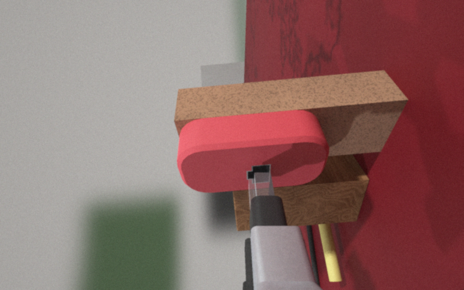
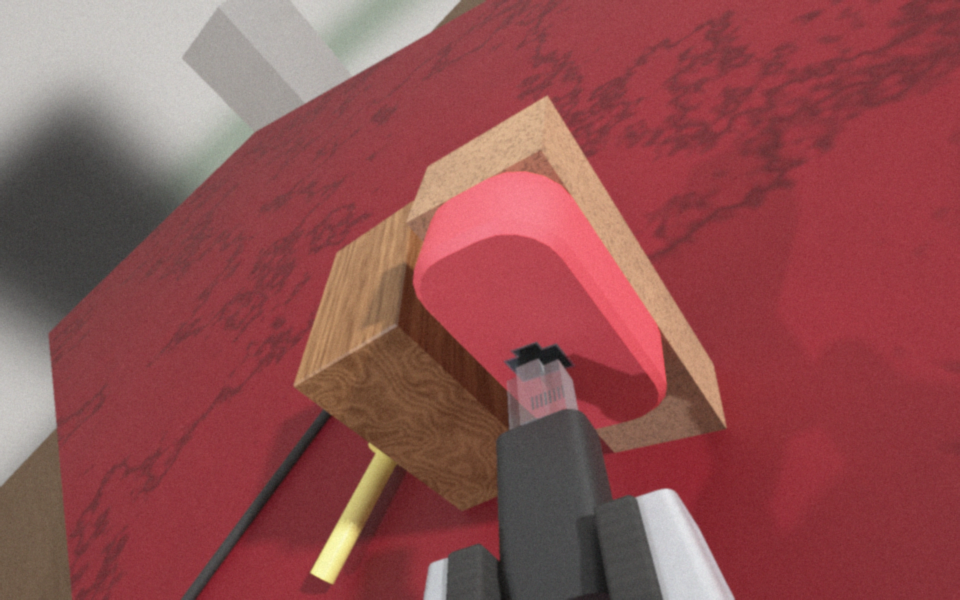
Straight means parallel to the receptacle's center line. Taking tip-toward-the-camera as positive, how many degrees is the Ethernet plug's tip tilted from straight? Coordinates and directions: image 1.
-11.7 degrees
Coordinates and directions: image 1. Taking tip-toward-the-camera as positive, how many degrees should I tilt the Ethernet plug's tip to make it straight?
11.7 degrees
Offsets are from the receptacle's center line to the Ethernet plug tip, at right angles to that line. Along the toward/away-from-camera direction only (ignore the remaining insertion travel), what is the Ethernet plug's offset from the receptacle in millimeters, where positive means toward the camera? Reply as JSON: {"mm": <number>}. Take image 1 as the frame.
{"mm": 1}
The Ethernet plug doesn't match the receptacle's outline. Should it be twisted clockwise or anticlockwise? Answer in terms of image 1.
anticlockwise
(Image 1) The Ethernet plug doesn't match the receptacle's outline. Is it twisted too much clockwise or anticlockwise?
clockwise
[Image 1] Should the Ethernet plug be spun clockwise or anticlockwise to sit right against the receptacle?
anticlockwise
